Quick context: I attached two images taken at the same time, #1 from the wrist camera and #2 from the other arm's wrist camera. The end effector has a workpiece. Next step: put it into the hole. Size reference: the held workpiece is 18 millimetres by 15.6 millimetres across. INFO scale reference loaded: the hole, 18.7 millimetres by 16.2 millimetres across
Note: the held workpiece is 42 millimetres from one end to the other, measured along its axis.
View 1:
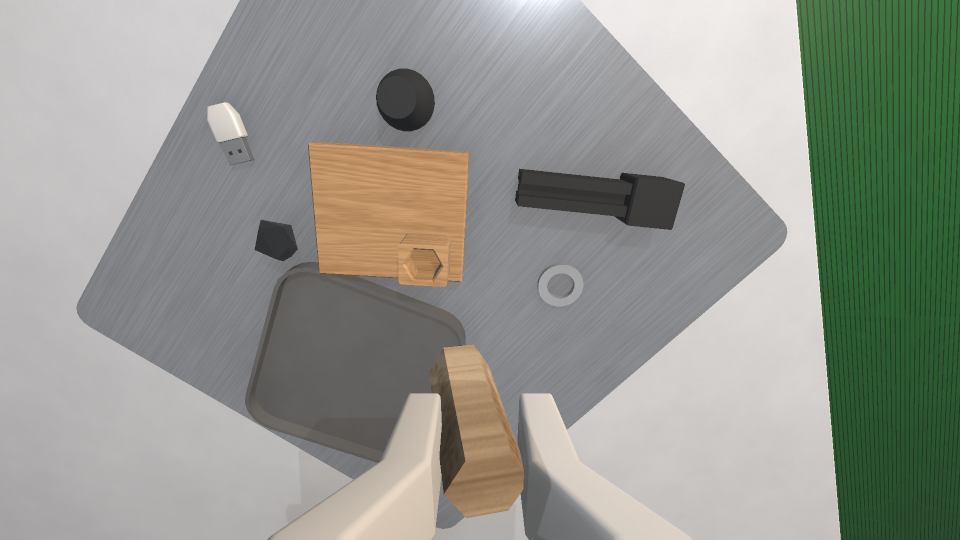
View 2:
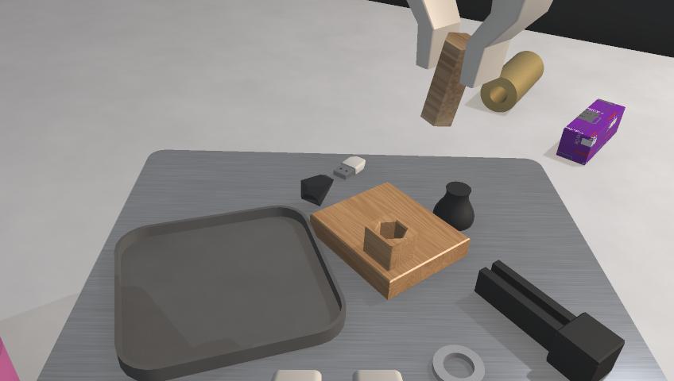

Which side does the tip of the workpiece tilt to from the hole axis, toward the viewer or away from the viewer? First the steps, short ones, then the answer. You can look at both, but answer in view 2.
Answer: If it were straight, the workpiece would be seen about 64° from end-on
It's seen about 57° from end-on
Its rear end leans 64 - 57 = 7° toward the viewer, so its tip points away from the viewer
=> away
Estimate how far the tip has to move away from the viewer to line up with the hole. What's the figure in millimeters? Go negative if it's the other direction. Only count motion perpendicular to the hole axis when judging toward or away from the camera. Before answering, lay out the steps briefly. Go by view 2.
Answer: View 2: tip at (437, 116), hole at (391, 229)
View 1: tip at (459, 368), hole at (423, 265)
Let g be the gap along the axis, d the offset away from view 2's camera, and s the offset to the right in view 2
s ≈ 16.6 mm
In view 2 it looks 57.8 mm out along the axis: 0.79 g + 0.62 d - 0.02 s = 57.8
In view 1 it looks 21.5 mm across the axis (right is positive): -0.88 d + 0.47 s = 21.5
Solving: g = 85.8 mm, d = -15.6 mm
=> 15.6
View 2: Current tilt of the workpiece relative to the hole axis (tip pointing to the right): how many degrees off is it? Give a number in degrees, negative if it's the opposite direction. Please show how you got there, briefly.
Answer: Tip at (437, 116)
30 mm back along its center line: (455, 63)
If it were straight, that would be at (446, 58)
The difference has a component of 9.8 px to the right
At about 2.2 px/mm, that's 9.8 / 2.2 = 4.5 mm
Its rear end leans asin(4.5 / 30) = 9° that way, so its tip points to the left
=> -9
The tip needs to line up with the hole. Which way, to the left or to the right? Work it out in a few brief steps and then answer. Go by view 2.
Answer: Tip at (437, 116), hole at (391, 229)
Gap along the axis ≈ 86.1 mm
Pushed straight in, it lands at (416, 249)
Its miss has a component of 28.1 px to the right
Scale that way ≈ 1.7 px/mm
Offset = 28.1 / 1.7 = 16.5 mm
=> left
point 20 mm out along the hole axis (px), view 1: (417, 280)
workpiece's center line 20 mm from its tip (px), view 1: (470, 414)
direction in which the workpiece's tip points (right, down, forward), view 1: [-0.19, -0.34, 0.92]
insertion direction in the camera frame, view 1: [0.00, -0.35, 0.94]
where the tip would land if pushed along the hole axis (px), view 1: (467, 269)
